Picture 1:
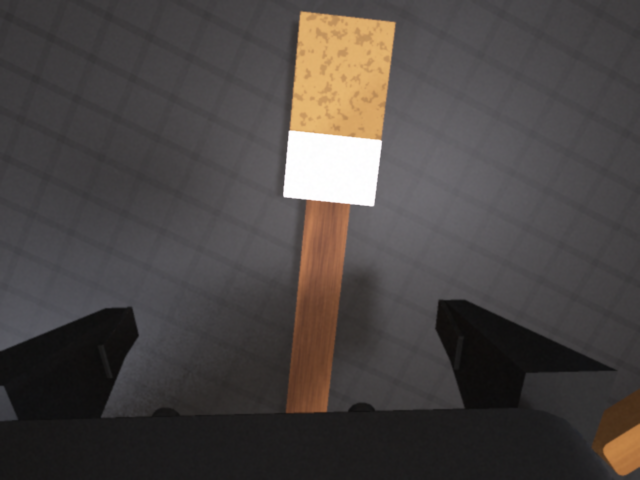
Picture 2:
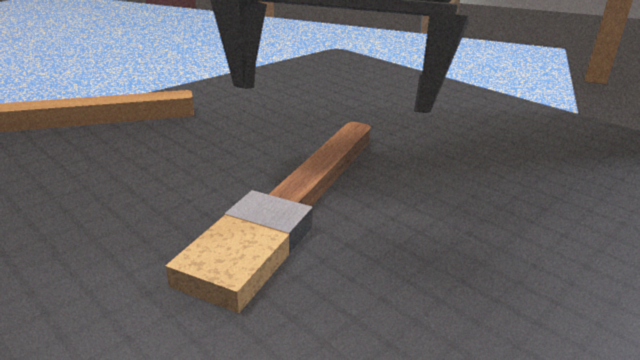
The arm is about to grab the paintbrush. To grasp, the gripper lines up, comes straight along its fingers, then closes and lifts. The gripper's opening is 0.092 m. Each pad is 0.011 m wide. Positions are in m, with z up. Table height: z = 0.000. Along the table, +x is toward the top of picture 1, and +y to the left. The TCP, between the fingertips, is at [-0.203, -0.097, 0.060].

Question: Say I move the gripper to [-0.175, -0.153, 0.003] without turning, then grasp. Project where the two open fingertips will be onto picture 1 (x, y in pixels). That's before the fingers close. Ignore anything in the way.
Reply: [317, 213] and [527, 209]

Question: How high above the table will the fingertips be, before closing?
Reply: 0.003 m

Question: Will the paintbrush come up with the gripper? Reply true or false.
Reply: false

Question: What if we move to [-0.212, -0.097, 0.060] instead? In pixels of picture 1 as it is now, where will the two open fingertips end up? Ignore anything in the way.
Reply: [138, 347] and [435, 339]

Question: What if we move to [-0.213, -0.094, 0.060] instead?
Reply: [128, 352] and [425, 345]

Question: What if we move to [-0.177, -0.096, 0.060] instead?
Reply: [126, 237] and [436, 230]
